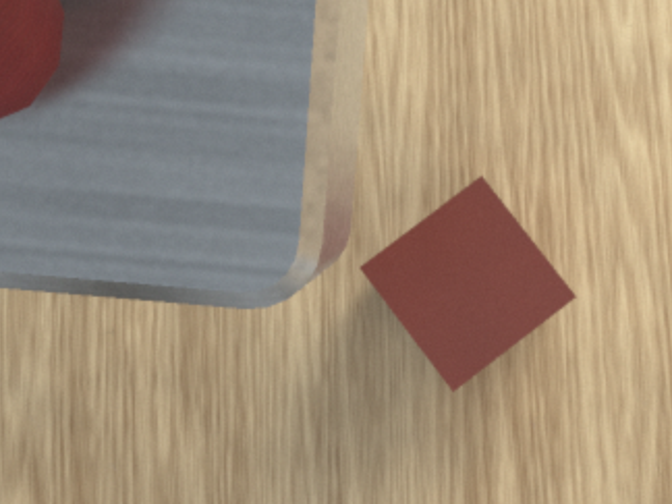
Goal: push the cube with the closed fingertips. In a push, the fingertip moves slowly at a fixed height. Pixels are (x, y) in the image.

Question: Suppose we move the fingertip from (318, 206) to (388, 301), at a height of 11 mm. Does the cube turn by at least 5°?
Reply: Yes
